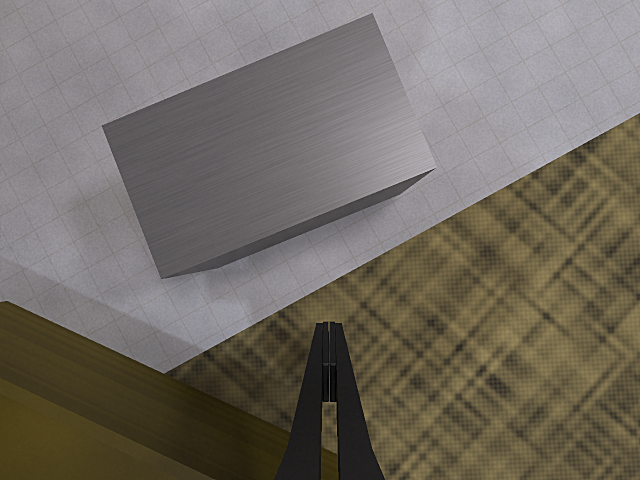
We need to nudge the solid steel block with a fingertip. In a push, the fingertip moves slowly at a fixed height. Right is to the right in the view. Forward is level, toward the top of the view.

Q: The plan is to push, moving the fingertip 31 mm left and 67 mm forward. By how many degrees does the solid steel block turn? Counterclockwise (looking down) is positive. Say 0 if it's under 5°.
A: -42

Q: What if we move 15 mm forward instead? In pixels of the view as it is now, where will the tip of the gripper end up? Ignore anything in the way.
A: (329, 295)
